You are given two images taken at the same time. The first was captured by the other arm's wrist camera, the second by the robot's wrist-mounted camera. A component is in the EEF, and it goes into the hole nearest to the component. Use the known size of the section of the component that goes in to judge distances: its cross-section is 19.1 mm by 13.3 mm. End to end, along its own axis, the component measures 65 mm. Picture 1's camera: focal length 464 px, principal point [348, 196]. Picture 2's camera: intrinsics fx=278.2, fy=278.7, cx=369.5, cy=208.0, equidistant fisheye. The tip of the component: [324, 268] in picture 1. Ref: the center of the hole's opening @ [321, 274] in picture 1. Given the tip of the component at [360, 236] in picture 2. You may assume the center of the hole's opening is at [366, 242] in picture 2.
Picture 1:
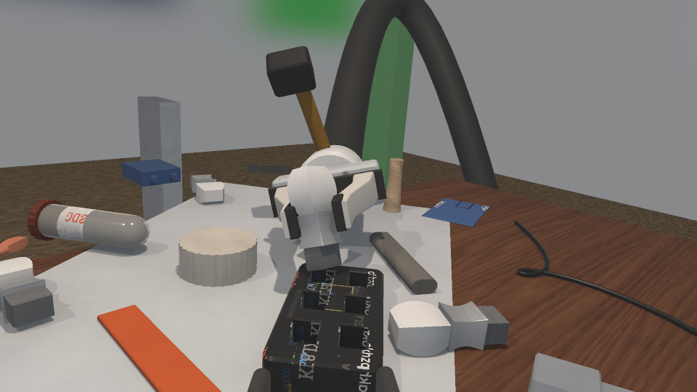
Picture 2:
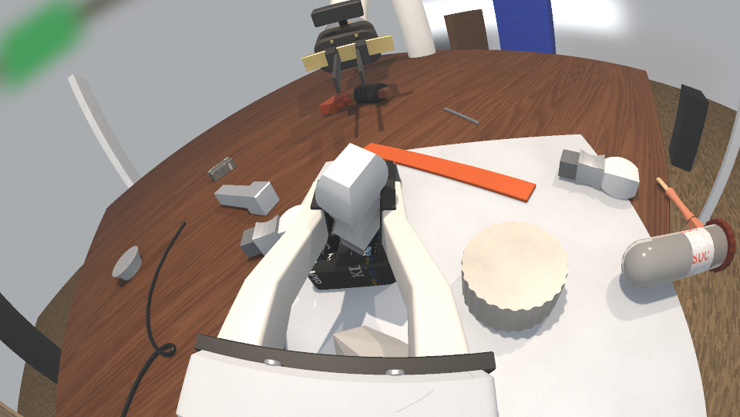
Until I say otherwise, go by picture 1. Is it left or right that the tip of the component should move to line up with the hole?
left
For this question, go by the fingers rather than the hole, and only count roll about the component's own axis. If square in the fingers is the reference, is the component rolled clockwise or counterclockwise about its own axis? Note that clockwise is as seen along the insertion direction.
clockwise
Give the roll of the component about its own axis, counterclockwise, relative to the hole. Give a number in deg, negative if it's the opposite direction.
-30
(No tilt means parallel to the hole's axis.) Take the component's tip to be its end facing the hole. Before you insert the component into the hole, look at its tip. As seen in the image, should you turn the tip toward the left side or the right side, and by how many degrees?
The left side, 13 degrees
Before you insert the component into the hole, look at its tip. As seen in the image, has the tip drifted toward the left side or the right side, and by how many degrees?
The right side, 13 degrees
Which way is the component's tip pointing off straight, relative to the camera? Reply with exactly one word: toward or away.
toward
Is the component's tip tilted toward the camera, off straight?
Yes.
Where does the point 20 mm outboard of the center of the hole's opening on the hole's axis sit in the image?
[323, 245]
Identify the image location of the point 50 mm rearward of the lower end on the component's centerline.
[312, 190]
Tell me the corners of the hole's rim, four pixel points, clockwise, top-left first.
[312, 267], [334, 269], [330, 282], [307, 280]
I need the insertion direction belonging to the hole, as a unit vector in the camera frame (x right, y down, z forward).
[-0.07, 0.96, 0.27]
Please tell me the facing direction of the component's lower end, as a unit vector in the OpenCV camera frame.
[0.16, 0.98, -0.08]
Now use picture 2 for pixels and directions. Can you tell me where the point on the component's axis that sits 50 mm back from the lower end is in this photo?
[353, 186]
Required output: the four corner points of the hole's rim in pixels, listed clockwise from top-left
[357, 231], [379, 228], [377, 253], [352, 256]
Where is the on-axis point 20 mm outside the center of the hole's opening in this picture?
[355, 217]
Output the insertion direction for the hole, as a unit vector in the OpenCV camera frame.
[0.28, 0.75, 0.60]
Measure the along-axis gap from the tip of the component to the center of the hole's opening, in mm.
4.8 mm
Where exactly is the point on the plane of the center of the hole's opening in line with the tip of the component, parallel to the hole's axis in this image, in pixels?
[363, 242]
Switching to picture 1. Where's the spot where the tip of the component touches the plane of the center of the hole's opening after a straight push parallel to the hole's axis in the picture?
[324, 275]
